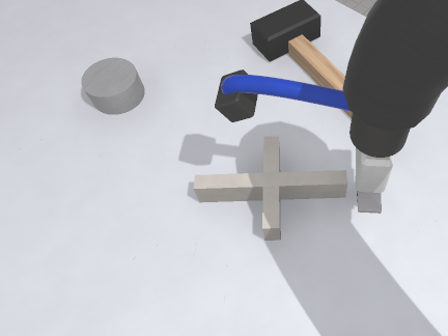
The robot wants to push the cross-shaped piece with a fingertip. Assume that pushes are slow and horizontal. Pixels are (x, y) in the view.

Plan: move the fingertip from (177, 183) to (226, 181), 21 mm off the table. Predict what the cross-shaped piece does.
It slides along with almost no turn.
